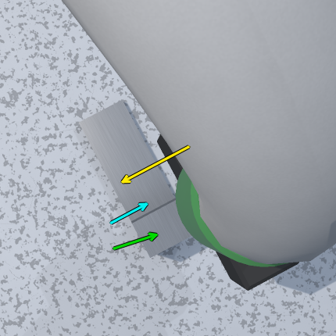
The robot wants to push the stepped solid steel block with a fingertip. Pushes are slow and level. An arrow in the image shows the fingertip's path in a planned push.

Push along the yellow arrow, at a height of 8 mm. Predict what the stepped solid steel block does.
It slides, and turns counterclockwise by about 35° (seen from above).
